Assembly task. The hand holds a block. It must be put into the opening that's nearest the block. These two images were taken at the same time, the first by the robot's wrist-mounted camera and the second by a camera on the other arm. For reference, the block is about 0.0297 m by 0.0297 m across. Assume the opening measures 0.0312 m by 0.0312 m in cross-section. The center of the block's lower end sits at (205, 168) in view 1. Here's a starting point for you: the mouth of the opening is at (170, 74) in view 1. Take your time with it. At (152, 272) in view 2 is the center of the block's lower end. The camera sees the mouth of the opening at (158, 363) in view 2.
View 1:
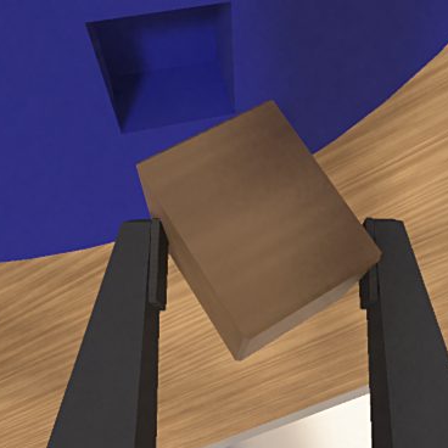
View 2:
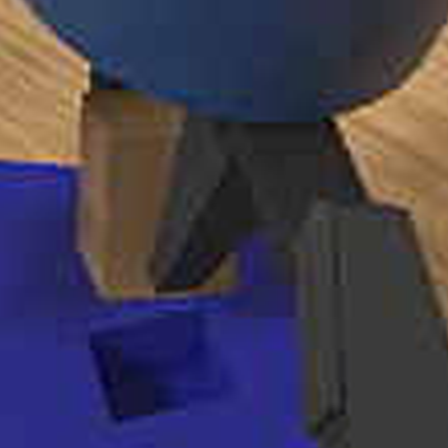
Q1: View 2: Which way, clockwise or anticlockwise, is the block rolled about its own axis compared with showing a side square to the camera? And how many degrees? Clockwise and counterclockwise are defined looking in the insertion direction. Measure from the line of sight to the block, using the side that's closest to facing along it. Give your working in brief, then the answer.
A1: Across its leading end, its midline runs from (93, 275) to (209, 268)
Square to the camera, that would run from (92, 268) to (212, 275)
So it's rolled about 15° anticlockwise
So: anticlockwise, 15 deg
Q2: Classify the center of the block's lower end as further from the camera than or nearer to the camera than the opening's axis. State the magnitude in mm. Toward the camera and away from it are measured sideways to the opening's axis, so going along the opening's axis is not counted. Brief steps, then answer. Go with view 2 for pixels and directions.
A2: View 2: leading end at (152, 272), opening at (158, 363)
View 1: leading end at (205, 168), opening at (170, 74)
Let g be the gap along the axis, d the offset away from view 2's camera, and s the offset to the right in view 2
s ≈ 0.7 mm
In view 2 it looks 21.3 mm out along the axis: 0.67 g + 0.75 d = 21.3
In view 1 it looks 1.7 mm across the axis (right is positive): 0.97 d - 0.25 s = 1.7
Solving: g = 29.6 mm, d = 1.9 mm
So: further, 1.9 mm
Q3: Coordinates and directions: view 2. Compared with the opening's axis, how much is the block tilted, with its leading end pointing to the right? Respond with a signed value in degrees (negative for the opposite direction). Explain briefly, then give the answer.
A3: Leading end at (152, 272)
30 mm back along its center line: (159, 147)
If it were straight, that would be at (141, 171)
The difference has a component of 20.2 px to the right
At about 4.61 px/mm, that's 20.2 / 4.61 = 4.4 mm
Its rear end leans asin(4.4 / 30) = 8° that way, so its leading end points to the left
So: -8
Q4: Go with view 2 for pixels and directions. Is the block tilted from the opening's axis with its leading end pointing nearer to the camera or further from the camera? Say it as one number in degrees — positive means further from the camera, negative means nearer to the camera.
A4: -19
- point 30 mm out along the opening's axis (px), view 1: (197, 168)
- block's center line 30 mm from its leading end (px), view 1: (280, 281)
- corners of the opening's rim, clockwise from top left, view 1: (84, 22), (231, 1), (235, 113), (121, 134)
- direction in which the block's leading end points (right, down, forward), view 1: [-0.54, -0.83, 0.17]
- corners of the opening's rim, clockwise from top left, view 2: (85, 334), (202, 306), (237, 394), (111, 424)
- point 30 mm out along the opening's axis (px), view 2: (149, 277)
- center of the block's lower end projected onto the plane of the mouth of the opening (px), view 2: (160, 357)
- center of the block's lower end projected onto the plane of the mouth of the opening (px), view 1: (178, 76)
